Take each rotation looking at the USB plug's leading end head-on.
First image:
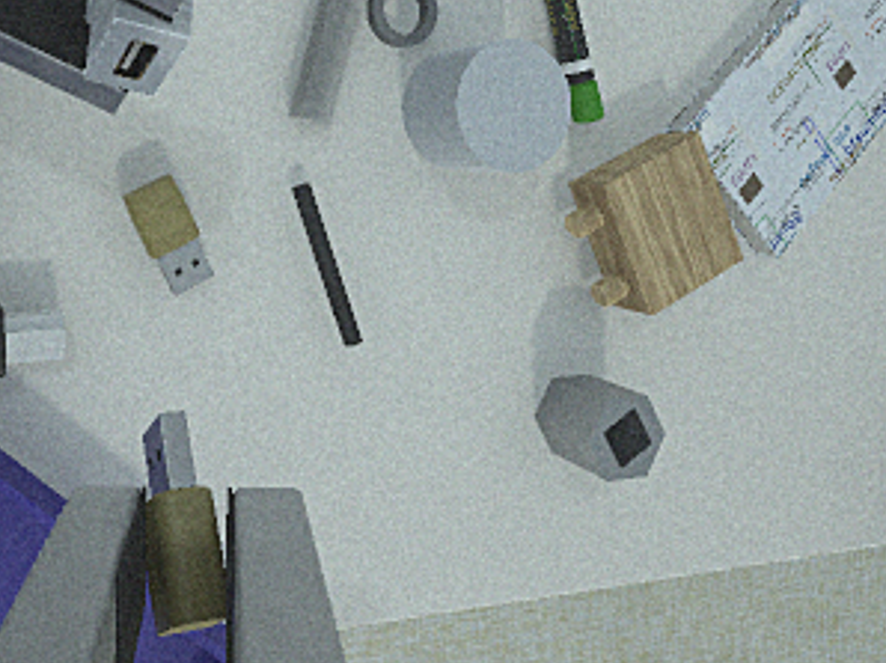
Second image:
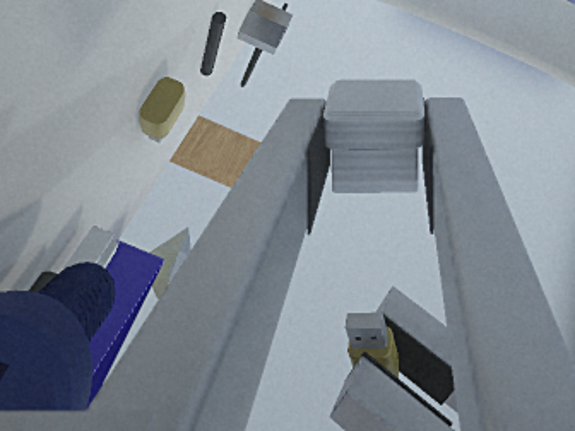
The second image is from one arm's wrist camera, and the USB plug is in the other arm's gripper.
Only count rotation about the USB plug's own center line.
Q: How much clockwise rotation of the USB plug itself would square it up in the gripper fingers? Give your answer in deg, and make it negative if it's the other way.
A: 17
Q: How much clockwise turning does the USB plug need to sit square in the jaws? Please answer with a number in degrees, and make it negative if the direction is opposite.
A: 17
